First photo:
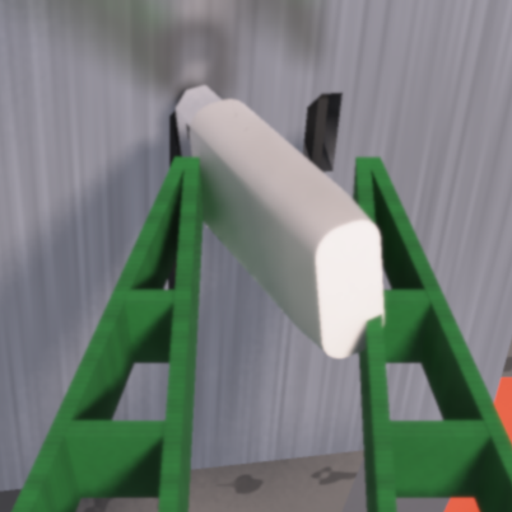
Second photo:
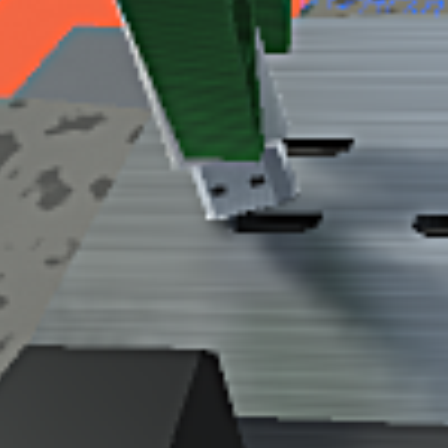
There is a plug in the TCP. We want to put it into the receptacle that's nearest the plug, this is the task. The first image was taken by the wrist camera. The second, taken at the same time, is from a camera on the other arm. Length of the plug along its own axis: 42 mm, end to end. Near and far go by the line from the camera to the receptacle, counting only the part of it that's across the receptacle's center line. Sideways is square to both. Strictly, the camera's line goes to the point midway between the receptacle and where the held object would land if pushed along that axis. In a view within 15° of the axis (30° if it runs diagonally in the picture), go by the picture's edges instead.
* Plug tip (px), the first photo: (194, 135)
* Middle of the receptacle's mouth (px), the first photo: (186, 142)
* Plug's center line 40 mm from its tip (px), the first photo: (342, 282)
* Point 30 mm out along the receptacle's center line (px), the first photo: (216, 306)
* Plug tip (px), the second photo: (252, 207)
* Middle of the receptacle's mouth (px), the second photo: (273, 223)
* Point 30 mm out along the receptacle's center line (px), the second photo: (233, 49)
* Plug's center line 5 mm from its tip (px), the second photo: (241, 176)
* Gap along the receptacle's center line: 2 mm
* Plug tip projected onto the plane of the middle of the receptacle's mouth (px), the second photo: (255, 219)
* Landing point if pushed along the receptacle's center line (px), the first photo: (192, 125)

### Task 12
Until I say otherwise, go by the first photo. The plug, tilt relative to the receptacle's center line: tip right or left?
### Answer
Left

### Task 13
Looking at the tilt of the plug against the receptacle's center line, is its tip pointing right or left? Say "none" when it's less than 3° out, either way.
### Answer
Left

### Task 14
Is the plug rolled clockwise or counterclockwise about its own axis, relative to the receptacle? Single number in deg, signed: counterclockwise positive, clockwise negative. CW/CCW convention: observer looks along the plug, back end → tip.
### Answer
4

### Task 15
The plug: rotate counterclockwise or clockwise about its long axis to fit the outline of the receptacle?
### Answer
Clockwise

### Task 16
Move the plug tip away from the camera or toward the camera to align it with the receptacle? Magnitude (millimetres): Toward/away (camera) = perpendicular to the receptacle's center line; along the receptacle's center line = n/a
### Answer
Away, 3 mm

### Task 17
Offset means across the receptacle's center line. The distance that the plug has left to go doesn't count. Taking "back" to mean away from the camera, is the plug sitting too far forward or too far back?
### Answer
too far forward

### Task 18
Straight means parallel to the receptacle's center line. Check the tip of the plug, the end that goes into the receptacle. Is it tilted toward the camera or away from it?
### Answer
Away from it

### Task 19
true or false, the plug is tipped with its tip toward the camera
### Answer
false
